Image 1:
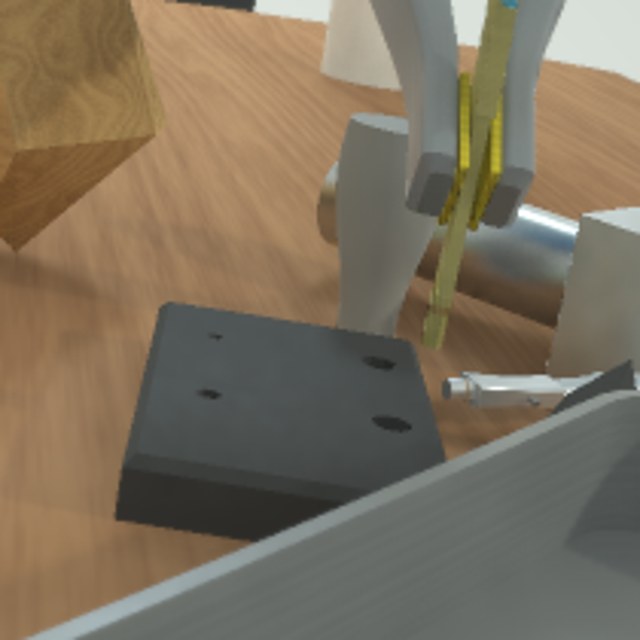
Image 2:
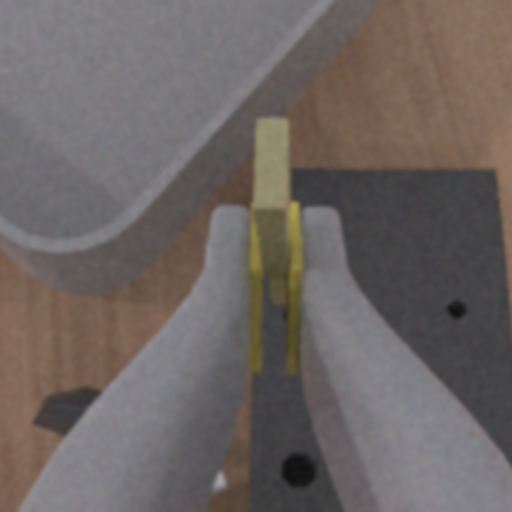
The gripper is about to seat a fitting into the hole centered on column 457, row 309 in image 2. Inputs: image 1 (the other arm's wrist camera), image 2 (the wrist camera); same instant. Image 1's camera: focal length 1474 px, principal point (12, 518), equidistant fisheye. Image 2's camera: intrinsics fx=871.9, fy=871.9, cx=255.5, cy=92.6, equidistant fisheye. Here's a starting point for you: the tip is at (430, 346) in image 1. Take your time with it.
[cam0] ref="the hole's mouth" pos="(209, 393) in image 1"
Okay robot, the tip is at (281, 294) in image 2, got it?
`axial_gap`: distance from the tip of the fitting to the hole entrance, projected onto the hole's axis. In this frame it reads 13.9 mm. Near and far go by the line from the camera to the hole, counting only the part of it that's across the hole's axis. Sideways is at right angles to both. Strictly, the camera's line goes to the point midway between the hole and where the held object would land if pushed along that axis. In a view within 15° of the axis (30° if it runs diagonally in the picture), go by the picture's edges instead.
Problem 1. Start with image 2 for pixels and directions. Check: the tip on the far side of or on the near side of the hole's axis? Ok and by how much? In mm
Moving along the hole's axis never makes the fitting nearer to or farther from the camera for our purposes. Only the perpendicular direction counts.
15 mm to the near side

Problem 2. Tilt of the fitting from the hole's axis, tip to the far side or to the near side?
far side

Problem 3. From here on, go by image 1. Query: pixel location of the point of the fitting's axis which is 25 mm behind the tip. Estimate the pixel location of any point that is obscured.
(463, 196)

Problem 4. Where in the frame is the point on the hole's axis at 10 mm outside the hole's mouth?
(218, 336)

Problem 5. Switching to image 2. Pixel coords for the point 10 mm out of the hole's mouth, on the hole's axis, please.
(468, 294)

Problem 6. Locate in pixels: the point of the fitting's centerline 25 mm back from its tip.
(278, 259)

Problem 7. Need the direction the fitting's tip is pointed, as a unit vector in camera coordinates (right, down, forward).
[0.04, 0.42, 0.91]

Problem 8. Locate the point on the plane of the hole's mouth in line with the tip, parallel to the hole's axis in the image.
(279, 315)

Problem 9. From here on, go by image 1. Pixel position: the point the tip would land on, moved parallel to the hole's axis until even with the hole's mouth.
(413, 425)

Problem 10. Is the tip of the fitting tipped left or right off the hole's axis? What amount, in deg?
2° left

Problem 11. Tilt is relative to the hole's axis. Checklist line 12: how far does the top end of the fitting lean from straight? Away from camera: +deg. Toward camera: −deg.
5°
